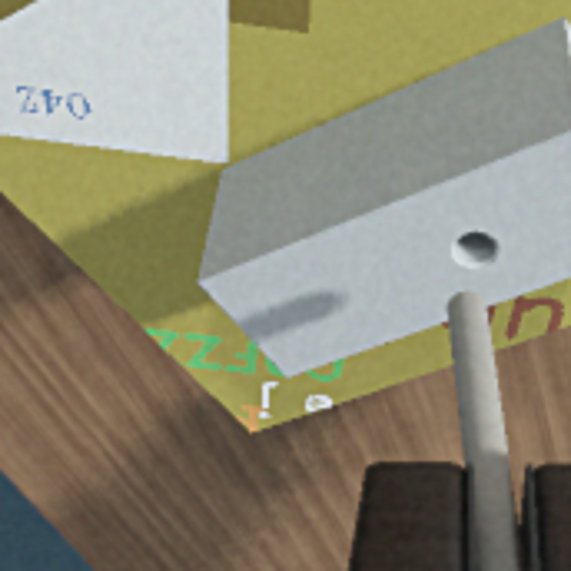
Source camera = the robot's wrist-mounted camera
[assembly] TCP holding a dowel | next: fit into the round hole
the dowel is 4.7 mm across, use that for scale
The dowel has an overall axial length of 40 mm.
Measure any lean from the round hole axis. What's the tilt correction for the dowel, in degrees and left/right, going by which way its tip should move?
5° right

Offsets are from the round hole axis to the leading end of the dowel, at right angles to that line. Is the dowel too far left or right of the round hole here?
left
